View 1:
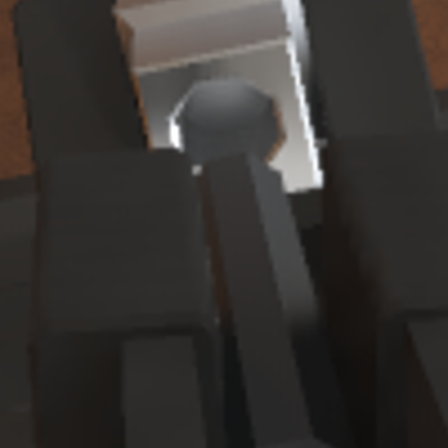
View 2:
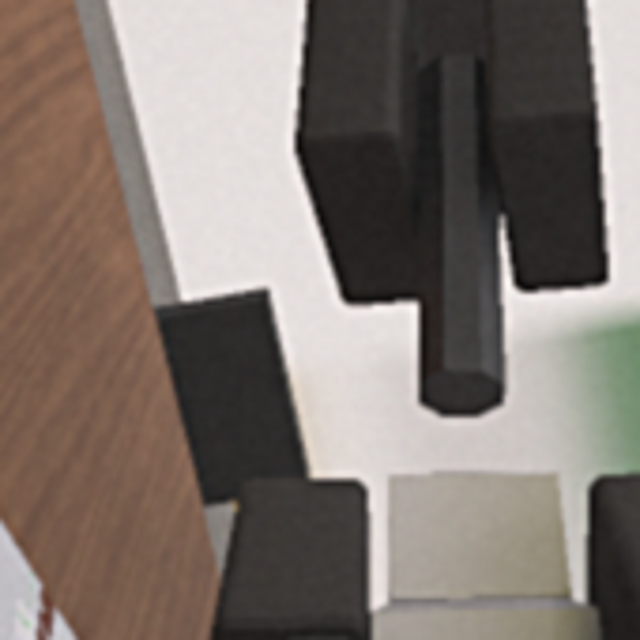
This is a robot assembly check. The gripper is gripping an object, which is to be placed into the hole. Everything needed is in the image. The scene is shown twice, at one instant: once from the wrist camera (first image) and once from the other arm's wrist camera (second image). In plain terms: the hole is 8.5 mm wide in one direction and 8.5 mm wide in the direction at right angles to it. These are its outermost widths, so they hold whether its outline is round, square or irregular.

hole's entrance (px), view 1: [227, 129]
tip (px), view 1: [236, 201]
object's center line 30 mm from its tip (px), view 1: [278, 410]
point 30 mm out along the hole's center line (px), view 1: [243, 295]
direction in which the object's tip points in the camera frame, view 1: [-0.05, -0.24, 0.97]
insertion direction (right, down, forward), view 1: [0.00, -0.22, 0.98]
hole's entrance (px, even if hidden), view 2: [468, 513]
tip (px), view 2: [461, 394]
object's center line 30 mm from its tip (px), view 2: [457, 145]
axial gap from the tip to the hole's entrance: 10.9 mm
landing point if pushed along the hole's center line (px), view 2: [468, 502]
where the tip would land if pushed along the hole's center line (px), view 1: [231, 148]
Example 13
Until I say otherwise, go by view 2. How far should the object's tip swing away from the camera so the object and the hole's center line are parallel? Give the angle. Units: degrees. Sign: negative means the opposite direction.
-1
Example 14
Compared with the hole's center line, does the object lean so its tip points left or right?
left
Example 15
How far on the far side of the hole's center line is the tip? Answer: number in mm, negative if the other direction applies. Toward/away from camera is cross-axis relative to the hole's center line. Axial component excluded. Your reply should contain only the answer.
-1.7
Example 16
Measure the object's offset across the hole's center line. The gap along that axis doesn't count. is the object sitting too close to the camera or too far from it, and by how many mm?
too close to the camera, 1.7 mm
